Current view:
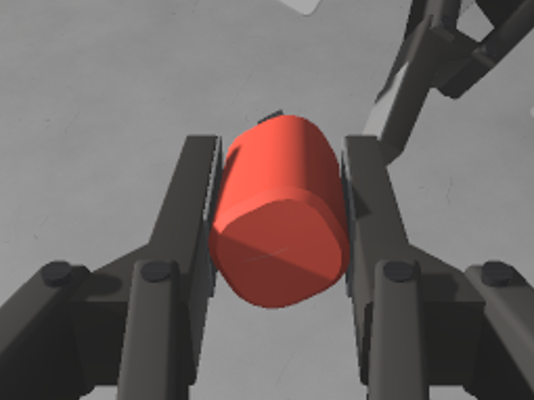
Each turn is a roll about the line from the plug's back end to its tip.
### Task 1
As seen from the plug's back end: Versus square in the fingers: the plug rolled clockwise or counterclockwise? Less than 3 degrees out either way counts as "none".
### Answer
counterclockwise
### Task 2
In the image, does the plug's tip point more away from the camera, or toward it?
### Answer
away
